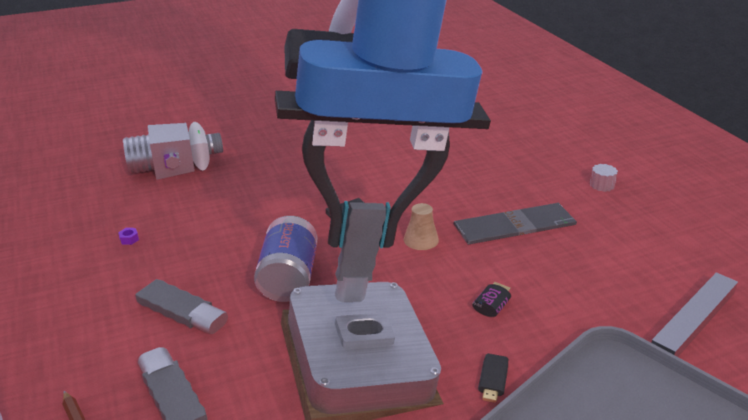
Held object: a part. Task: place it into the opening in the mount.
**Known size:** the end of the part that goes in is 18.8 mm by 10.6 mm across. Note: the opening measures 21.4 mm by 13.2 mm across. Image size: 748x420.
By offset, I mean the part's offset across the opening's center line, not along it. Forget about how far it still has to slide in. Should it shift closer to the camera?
Yes
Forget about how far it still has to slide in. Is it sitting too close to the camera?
No
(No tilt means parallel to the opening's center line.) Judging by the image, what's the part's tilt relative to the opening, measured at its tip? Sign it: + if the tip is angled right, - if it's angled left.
-2°
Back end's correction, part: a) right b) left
b
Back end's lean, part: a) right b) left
a
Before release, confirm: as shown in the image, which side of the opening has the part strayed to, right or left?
Left
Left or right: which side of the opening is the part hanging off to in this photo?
left
